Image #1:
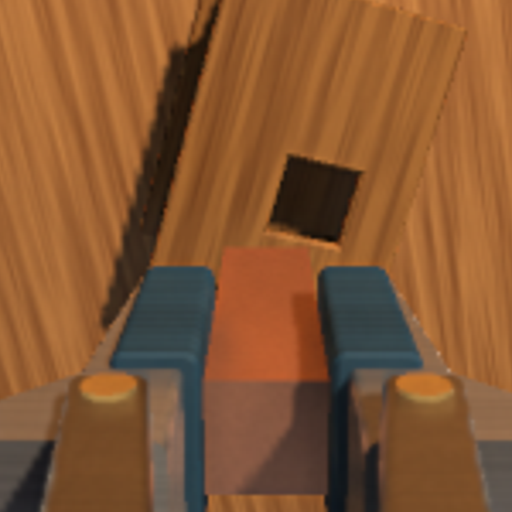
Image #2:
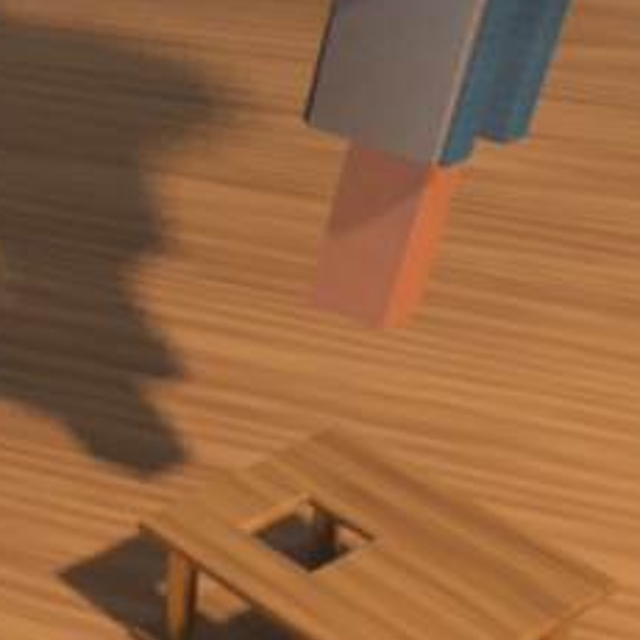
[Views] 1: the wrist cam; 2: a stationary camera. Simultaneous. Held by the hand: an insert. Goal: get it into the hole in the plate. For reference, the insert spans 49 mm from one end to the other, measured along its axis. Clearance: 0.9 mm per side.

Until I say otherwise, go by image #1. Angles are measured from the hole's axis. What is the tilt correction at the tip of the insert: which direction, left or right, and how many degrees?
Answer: Left, 11.2°

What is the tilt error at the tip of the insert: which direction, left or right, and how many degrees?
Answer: Right, 11.2°

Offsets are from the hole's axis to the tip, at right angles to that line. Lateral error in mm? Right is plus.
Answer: -15.2 mm

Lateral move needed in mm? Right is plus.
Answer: 15.2 mm

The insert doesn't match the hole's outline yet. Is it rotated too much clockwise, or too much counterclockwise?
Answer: It's rotated too much counterclockwise.

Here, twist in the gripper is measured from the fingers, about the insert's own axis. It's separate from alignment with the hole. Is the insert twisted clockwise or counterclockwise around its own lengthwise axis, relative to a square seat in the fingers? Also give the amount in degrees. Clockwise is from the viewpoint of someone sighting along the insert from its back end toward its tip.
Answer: 0.0°

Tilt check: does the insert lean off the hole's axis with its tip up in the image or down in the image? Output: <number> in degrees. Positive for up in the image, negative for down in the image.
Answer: -4.0

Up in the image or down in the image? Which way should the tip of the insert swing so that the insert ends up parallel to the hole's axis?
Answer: Up

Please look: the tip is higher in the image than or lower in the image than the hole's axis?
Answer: Lower

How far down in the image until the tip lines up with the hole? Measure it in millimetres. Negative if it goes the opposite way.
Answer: -3.0
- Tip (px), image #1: (266, 287)
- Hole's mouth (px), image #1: (314, 203)
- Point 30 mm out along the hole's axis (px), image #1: (361, 259)
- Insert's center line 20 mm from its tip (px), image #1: (266, 335)
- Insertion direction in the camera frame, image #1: [-0.19, -0.27, 0.94]
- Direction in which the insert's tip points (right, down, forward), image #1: [0.00, -0.21, 0.98]
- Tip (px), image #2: (361, 307)
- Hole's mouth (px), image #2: (310, 530)
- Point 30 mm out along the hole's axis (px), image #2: (330, 361)
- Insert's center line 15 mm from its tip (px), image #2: (389, 211)
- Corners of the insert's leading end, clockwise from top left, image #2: (305, 302), (342, 285), (416, 312), (381, 331)
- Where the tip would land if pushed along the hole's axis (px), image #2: (338, 479)
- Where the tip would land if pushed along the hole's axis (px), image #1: (232, 224)

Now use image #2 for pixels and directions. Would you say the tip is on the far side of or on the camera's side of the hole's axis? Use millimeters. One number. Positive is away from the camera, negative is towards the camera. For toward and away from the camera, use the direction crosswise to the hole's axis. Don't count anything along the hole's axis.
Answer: 15.1

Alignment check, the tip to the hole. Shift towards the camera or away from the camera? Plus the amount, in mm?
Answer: 15.1 mm towards
